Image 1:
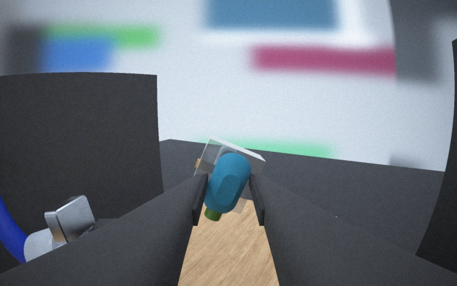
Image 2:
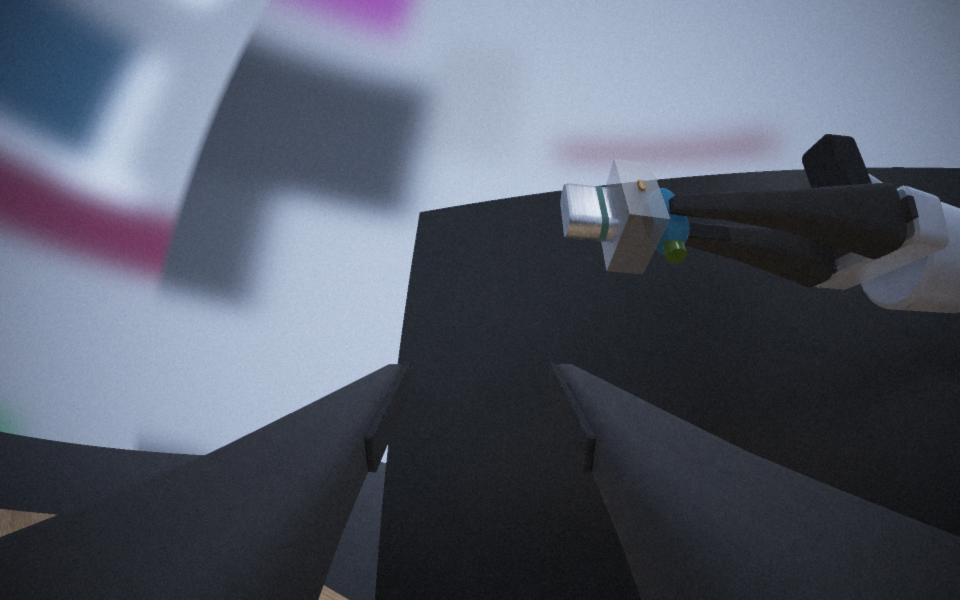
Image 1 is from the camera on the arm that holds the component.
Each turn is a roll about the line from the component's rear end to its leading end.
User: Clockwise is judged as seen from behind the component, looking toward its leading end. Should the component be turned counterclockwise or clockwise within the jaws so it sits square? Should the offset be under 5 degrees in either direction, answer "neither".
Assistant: Counterclockwise

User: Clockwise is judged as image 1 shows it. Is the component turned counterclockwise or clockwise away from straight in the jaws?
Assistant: Clockwise
